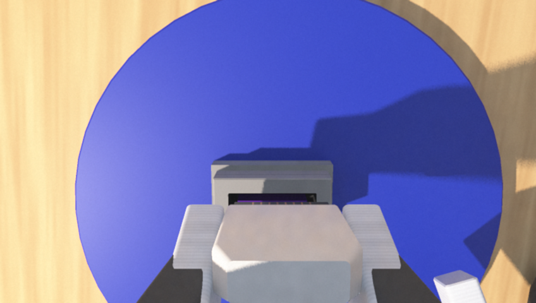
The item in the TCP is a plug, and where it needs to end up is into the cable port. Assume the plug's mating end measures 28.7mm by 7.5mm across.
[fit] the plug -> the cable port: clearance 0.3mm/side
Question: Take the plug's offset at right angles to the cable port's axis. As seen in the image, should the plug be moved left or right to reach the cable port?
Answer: Left
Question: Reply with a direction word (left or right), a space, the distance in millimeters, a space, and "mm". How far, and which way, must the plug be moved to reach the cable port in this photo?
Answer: left 3 mm
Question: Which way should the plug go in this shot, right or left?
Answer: It should go left.
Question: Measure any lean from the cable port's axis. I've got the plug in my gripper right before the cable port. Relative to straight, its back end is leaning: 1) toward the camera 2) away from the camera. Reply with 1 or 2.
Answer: 1
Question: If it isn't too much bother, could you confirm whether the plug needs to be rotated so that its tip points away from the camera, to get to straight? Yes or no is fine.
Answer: No
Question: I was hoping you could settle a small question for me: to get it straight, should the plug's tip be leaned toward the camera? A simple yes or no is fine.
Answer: Yes
